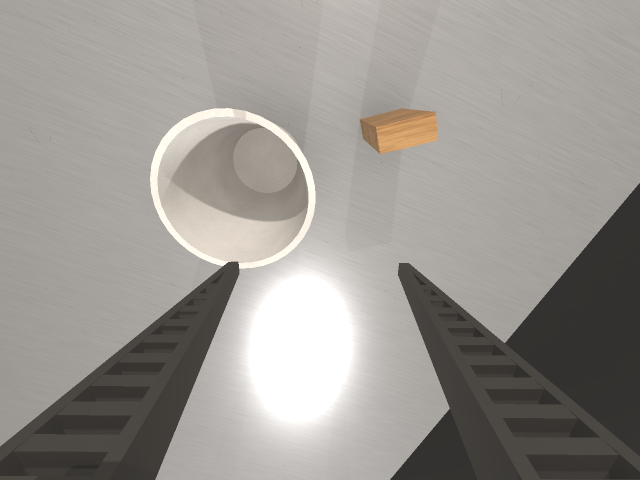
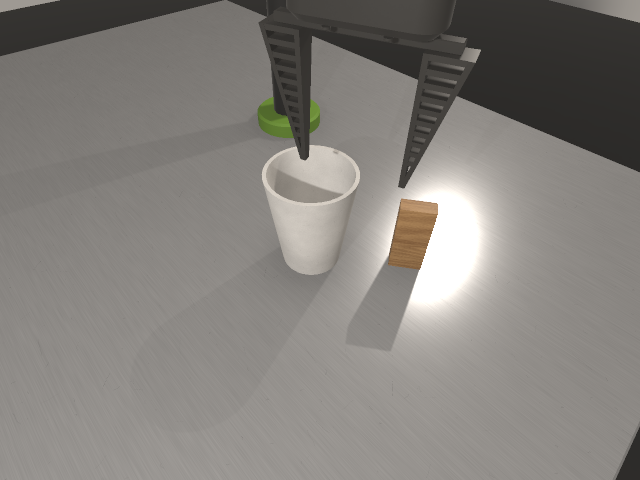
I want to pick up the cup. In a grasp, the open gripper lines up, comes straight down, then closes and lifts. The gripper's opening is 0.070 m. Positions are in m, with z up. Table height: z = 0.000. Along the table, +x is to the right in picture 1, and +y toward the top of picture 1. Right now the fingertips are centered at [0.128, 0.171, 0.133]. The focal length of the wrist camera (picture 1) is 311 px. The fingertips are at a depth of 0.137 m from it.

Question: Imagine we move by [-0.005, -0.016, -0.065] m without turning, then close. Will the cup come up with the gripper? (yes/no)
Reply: no

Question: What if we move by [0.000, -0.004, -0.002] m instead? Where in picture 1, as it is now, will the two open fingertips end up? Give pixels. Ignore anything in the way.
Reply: [241, 273] and [396, 274]

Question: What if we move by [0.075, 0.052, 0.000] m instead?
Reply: [425, 144] and [614, 146]
